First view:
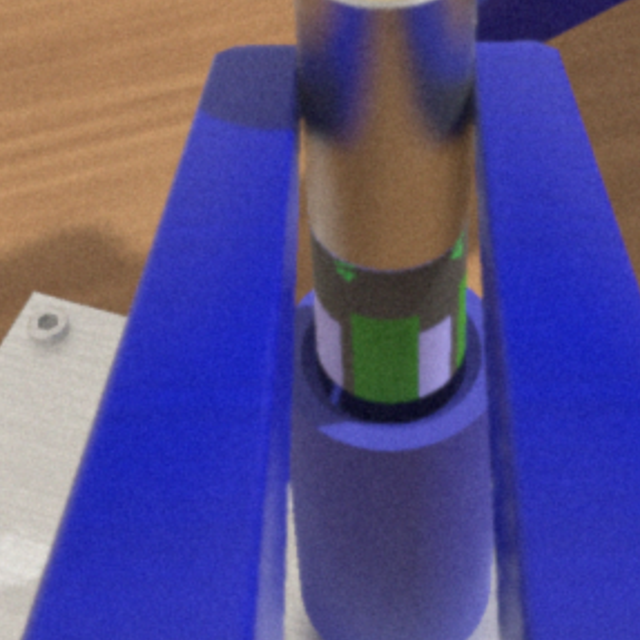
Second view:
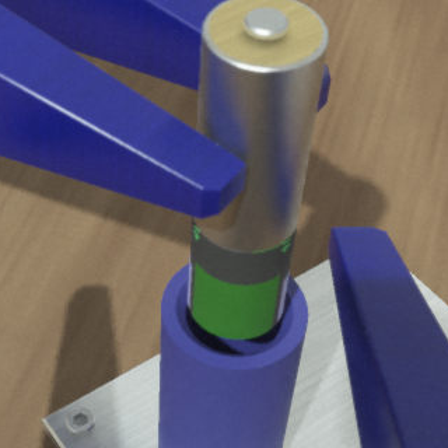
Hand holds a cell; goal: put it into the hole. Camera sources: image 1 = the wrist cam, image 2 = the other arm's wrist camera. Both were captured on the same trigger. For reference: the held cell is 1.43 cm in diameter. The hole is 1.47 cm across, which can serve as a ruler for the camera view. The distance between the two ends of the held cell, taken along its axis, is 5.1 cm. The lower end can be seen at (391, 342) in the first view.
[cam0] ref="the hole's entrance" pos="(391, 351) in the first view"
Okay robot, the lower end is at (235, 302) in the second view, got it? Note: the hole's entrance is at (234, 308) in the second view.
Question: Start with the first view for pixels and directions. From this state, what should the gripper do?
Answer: It's lined up and straight, so guide it straight in.
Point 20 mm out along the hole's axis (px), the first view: (388, 216)
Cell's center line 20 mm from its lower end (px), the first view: (388, 205)
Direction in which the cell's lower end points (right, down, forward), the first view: [0.00, 0.74, 0.67]
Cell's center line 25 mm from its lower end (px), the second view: (248, 184)
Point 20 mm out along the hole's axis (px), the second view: (244, 218)
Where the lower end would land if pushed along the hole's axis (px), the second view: (234, 308)
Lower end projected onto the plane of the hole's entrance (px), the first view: (391, 351)
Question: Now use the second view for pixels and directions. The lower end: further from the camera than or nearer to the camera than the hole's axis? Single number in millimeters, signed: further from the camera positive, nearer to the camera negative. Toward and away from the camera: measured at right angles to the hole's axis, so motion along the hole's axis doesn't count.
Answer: 0.0
